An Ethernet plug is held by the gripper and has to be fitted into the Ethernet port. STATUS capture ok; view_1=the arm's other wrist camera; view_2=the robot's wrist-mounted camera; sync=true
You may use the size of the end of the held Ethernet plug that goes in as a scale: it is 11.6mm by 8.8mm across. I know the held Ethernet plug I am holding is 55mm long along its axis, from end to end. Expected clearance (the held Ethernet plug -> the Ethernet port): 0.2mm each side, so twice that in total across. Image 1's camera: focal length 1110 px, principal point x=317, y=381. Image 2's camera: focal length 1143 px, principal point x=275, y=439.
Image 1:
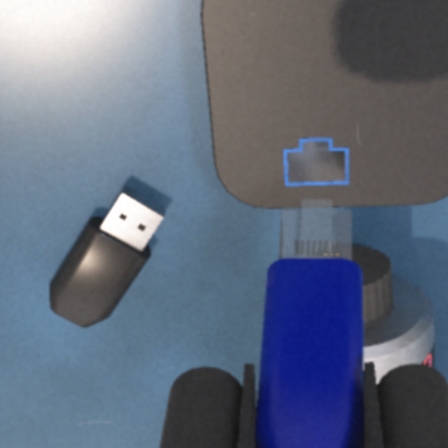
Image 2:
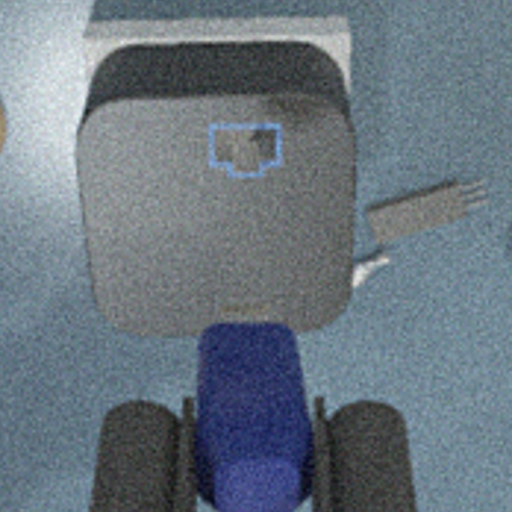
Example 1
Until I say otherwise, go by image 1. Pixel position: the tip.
x=317, y=223
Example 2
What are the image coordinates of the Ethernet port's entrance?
x=316, y=166
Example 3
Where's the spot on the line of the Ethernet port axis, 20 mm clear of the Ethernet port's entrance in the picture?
x=316, y=213
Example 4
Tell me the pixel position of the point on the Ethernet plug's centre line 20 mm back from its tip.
x=314, y=307
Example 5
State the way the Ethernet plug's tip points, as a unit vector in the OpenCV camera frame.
[0.02, -0.74, 0.67]
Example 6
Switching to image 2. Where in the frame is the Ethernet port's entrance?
x=245, y=145
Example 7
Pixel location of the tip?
x=245, y=323
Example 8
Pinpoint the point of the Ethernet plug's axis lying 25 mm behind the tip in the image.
x=249, y=386
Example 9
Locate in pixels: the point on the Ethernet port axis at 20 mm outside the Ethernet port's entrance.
x=245, y=193
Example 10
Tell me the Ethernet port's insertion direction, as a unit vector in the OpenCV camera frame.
[-0.02, -0.62, 0.78]
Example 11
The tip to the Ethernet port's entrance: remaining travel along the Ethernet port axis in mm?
44.2 mm
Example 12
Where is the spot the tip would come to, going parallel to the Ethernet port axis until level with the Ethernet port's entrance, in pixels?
x=245, y=199
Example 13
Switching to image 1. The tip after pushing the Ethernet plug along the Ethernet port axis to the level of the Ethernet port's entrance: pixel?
x=316, y=115
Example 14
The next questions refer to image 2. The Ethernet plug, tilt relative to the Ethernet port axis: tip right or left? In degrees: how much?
1° left
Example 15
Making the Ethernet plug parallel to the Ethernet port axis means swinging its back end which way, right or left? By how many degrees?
1° left
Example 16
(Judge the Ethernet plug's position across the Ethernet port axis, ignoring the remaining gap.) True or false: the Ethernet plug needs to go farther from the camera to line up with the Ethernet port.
False
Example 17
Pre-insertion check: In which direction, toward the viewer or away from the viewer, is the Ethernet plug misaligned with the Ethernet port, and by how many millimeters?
Away from the viewer, 11.1 mm
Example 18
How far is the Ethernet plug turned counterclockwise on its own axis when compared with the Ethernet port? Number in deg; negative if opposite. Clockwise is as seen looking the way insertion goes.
-1
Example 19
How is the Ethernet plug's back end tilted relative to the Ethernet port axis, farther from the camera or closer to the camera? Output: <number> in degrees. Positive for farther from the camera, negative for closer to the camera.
-11
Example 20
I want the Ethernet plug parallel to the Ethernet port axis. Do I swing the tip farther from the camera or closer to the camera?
Closer
